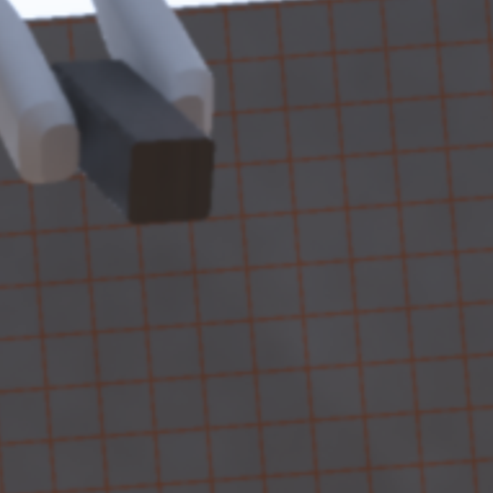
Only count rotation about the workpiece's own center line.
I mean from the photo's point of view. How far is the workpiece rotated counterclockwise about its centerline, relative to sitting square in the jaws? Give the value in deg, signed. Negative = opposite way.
-10
